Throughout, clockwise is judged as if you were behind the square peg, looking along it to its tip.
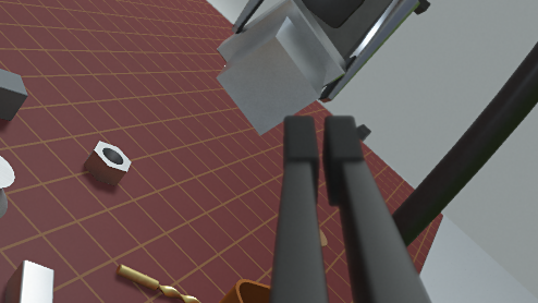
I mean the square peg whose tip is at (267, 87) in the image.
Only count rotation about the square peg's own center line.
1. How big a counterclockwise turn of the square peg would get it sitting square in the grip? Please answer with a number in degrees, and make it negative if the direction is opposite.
-16
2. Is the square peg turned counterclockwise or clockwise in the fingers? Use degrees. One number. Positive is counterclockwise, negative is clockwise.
16
